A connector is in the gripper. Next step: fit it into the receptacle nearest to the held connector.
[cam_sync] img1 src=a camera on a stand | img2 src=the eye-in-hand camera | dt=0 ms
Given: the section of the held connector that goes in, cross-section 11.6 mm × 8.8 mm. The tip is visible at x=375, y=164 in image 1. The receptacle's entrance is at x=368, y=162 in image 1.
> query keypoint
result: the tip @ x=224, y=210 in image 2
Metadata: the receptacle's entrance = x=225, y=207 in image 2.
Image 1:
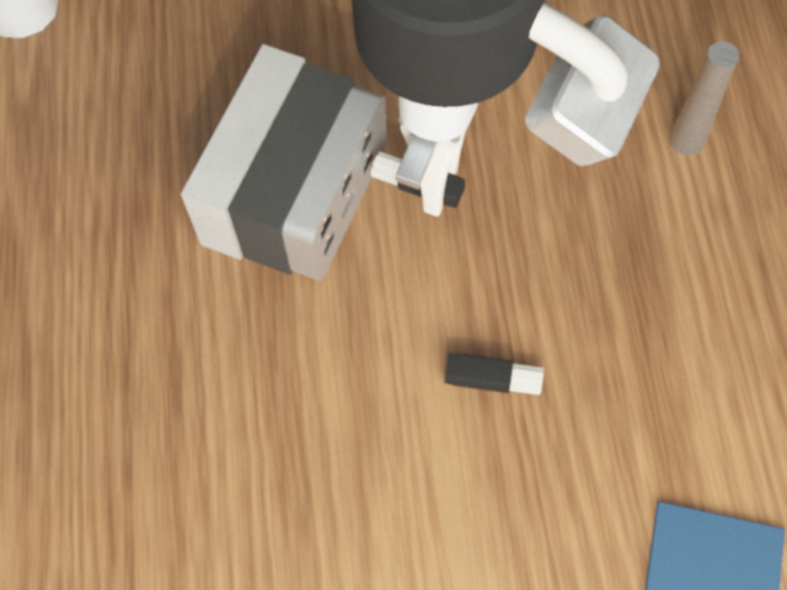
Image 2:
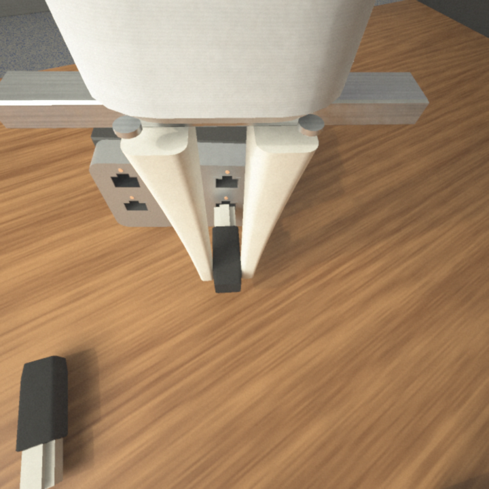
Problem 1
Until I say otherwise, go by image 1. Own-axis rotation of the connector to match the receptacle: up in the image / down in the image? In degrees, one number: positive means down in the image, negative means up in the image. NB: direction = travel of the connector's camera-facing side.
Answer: -3
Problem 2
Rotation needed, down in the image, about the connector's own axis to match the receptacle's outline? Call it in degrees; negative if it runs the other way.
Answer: -3
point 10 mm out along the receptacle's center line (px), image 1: x=385, y=168
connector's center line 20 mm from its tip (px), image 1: x=410, y=176
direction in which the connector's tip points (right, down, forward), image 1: [-0.93, -0.34, 0.17]
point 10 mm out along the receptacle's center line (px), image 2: x=226, y=220
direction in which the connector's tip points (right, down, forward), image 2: [-0.07, -0.87, 0.49]
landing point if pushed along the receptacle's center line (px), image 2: x=224, y=204
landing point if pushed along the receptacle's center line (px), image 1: x=367, y=161
